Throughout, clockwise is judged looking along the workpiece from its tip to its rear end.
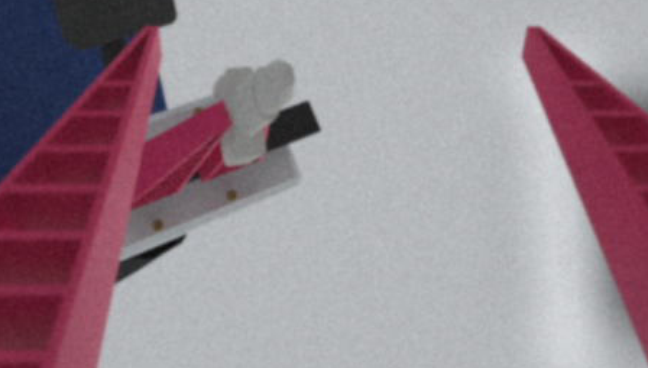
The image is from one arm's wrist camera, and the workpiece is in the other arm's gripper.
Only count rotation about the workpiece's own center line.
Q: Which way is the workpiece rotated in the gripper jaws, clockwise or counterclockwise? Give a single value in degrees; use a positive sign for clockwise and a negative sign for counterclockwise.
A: 13
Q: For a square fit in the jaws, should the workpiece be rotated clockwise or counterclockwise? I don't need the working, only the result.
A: Counterclockwise
